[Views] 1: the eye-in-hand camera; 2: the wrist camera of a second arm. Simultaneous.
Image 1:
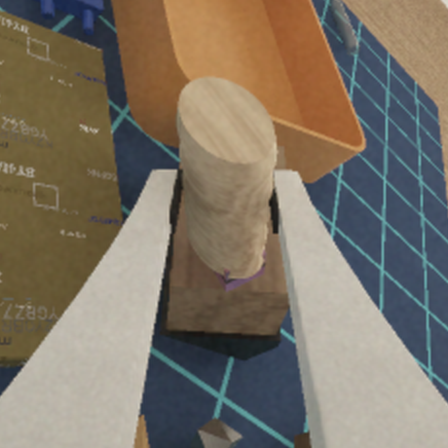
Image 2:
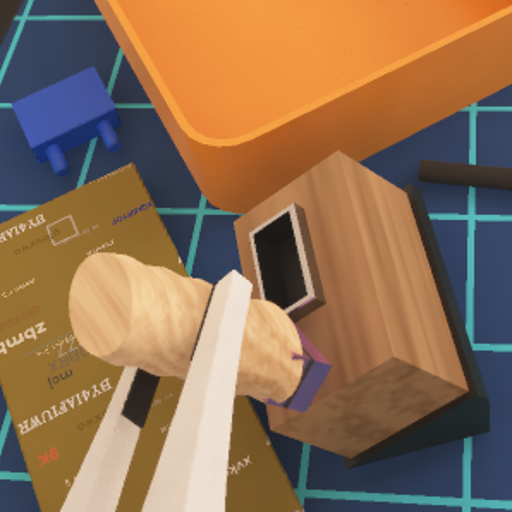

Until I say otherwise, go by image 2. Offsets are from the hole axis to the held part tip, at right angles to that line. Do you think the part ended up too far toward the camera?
Yes
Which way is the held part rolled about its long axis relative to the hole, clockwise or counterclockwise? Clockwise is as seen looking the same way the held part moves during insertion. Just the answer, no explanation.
counterclockwise
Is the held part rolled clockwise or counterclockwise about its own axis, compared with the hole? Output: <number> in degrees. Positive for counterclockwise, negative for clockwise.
28
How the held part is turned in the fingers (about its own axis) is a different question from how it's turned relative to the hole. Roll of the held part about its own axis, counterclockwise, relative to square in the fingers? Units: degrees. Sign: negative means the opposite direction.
28
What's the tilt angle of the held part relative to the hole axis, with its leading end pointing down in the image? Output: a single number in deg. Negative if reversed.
-5
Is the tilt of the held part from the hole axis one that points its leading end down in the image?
no
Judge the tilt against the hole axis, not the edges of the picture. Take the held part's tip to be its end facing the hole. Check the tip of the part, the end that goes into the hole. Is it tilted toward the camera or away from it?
Toward the camera
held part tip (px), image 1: (224, 251)
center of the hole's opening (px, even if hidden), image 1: (225, 184)
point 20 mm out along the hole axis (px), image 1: (233, 143)
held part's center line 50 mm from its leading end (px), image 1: (225, 133)
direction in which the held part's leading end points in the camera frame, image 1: [-0.02, 0.61, 0.79]
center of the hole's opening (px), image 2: (279, 263)
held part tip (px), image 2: (294, 358)
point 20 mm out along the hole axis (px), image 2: (225, 236)
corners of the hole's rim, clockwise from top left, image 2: (253, 234), (289, 210), (307, 295), (269, 319)
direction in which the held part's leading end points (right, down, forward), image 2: [0.70, 0.40, 0.59]
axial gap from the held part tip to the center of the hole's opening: 1.4 mm
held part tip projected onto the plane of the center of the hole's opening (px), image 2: (298, 360)
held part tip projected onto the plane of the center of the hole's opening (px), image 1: (223, 254)
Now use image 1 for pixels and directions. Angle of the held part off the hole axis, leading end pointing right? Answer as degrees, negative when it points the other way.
7
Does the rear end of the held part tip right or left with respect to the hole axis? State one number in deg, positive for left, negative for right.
7
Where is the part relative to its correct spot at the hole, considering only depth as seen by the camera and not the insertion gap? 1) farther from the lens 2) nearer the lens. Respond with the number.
2
